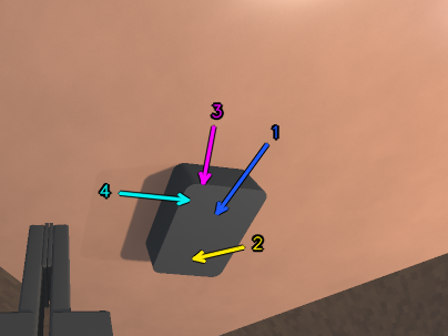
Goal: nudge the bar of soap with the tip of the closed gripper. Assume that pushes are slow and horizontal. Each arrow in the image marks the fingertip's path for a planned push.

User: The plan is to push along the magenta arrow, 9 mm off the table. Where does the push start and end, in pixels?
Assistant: From [213, 127] to [203, 182]

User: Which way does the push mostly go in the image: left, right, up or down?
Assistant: down

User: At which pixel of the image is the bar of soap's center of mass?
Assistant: [198, 223]

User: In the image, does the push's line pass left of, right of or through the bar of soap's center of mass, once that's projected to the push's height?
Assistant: Through it

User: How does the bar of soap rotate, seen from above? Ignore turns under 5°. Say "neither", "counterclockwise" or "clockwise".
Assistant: neither
